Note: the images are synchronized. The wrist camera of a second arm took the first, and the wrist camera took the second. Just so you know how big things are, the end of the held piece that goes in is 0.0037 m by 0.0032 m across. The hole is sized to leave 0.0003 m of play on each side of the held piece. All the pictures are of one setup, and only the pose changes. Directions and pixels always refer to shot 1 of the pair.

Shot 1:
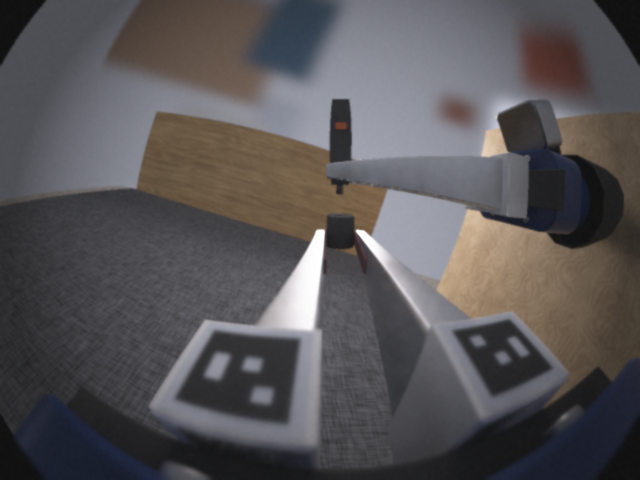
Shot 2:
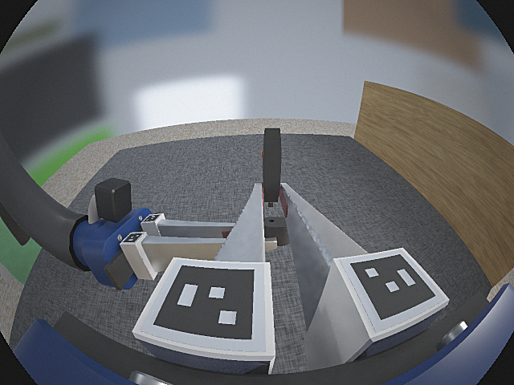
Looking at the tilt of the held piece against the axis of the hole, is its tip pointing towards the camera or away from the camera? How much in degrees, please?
0 degrees
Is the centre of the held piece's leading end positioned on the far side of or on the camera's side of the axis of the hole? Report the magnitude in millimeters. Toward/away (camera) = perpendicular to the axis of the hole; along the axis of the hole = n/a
camera's side, 1.0 mm
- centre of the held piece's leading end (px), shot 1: (339, 194)
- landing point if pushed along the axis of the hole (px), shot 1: (339, 215)
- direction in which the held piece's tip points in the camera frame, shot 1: [-0.02, 0.98, 0.20]

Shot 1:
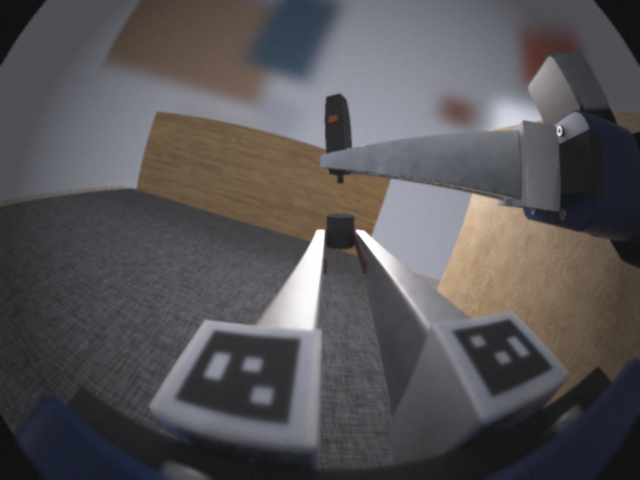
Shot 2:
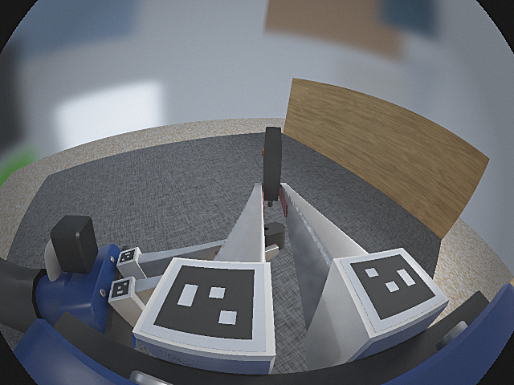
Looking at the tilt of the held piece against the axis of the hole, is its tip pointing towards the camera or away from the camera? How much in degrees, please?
towards, 4 degrees
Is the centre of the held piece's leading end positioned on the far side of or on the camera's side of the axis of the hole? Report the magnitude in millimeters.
far side, 2.8 mm
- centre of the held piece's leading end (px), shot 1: (340, 183)
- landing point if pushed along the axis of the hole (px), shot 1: (340, 215)
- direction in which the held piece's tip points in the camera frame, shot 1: [0.03, 0.99, 0.13]

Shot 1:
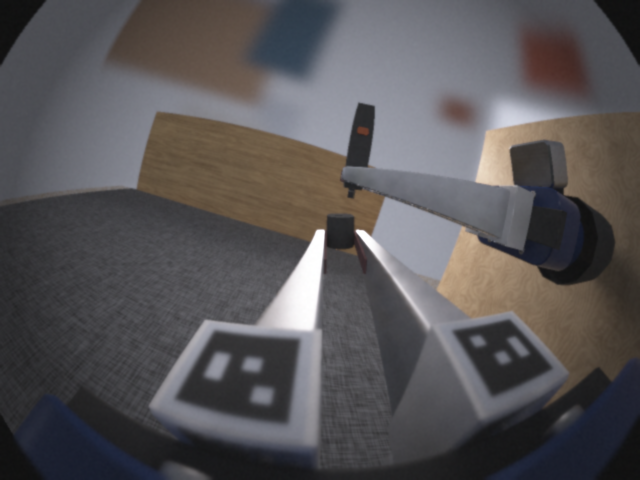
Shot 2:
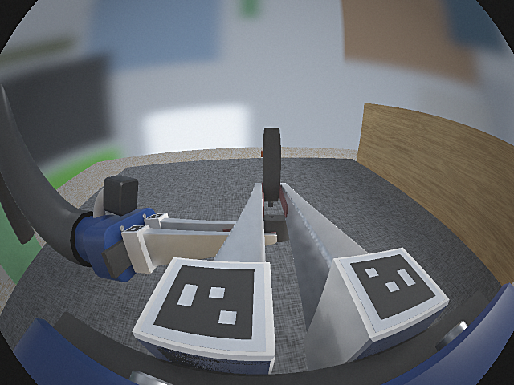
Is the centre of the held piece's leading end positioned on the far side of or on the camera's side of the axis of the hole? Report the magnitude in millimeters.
camera's side, 0.8 mm
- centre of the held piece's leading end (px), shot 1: (350, 198)
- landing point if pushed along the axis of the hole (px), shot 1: (350, 216)
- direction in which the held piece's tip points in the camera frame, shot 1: [-0.16, 0.96, 0.21]

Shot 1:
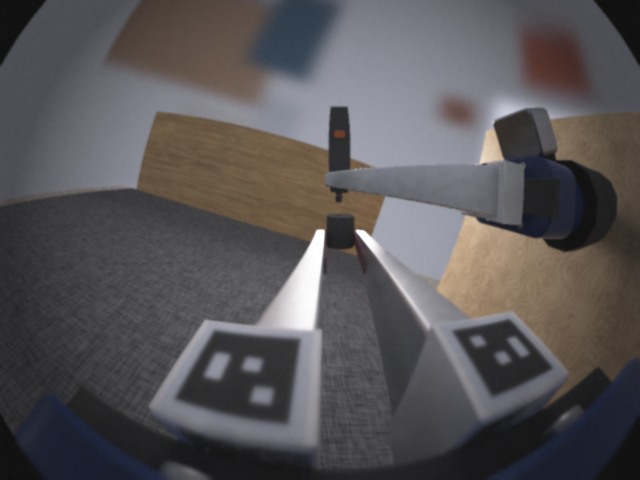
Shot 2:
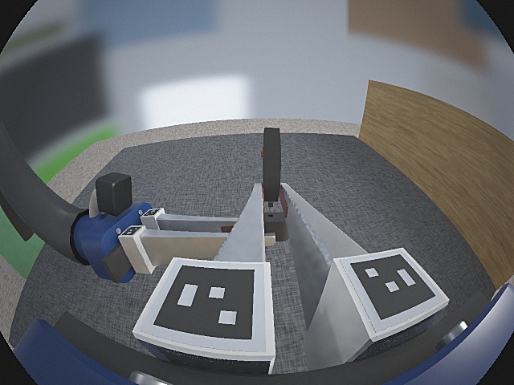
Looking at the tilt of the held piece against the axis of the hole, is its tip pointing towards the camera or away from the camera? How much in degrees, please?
0 degrees
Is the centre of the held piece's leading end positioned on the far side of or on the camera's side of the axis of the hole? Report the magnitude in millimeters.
0.0 mm
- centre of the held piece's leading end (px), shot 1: (338, 202)
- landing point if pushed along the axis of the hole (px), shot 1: (338, 215)
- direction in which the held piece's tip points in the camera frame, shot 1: [0.00, 0.98, 0.21]

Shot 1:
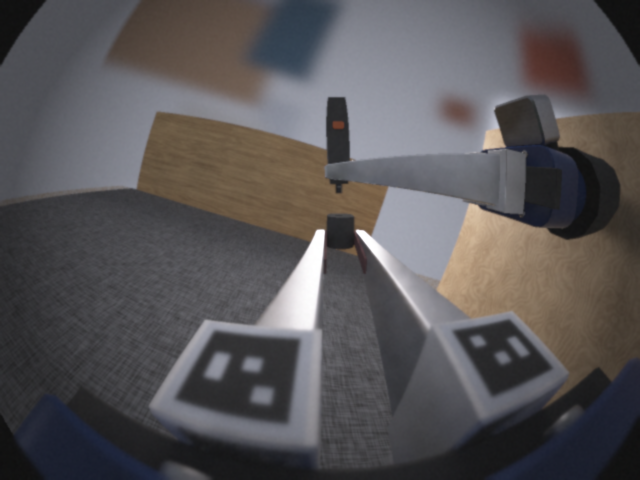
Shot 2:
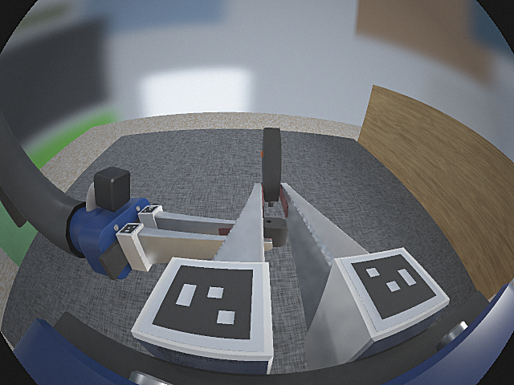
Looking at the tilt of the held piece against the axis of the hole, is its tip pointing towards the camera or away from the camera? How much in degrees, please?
away, 4 degrees
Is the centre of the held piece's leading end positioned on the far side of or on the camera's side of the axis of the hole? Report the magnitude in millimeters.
far side, 0.2 mm
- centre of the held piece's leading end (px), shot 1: (339, 193)
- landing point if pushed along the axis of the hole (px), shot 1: (338, 215)
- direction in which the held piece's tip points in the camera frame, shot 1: [0.03, 0.96, 0.28]

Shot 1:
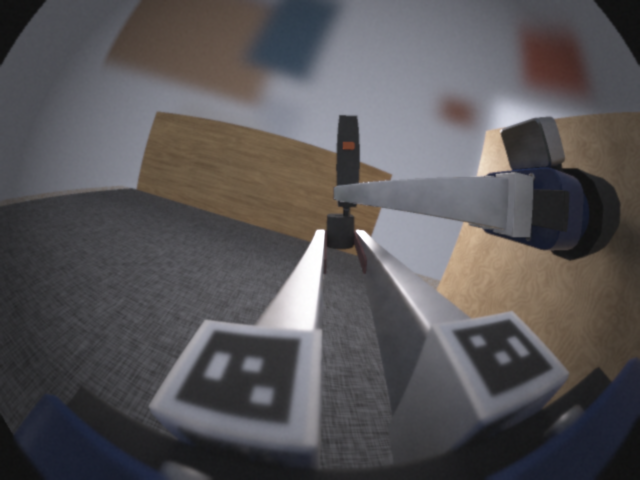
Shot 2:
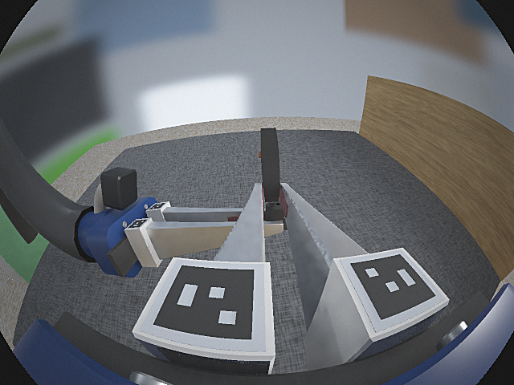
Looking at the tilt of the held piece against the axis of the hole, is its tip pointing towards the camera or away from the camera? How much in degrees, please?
away, 2 degrees
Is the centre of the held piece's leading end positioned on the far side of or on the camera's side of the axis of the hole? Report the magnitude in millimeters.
camera's side, 3.9 mm
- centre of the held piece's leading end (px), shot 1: (346, 216)
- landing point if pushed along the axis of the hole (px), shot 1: (346, 216)
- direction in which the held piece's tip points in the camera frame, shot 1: [-0.01, 0.97, 0.24]
